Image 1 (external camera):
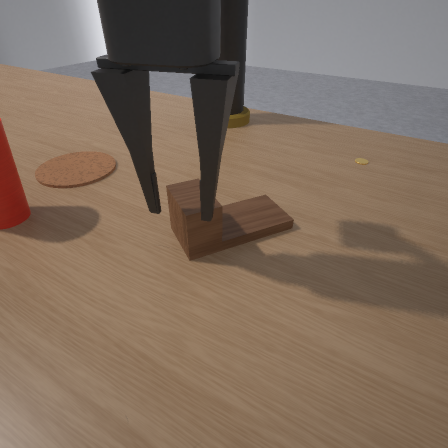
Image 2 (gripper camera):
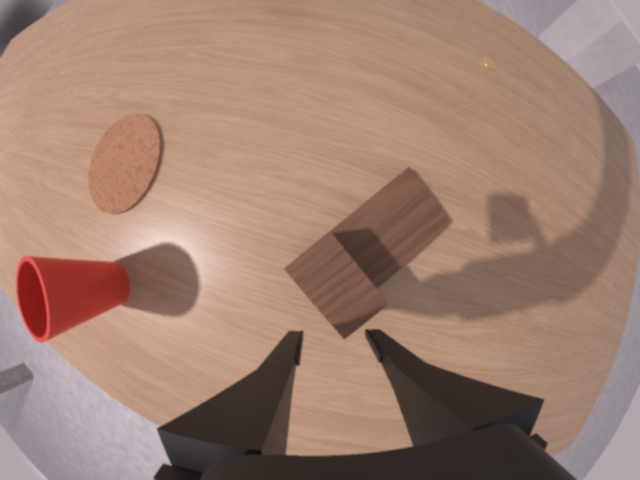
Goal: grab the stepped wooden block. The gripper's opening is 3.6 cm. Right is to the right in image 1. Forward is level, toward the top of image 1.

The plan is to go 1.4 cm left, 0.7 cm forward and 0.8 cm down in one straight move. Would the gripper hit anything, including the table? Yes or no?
Yes
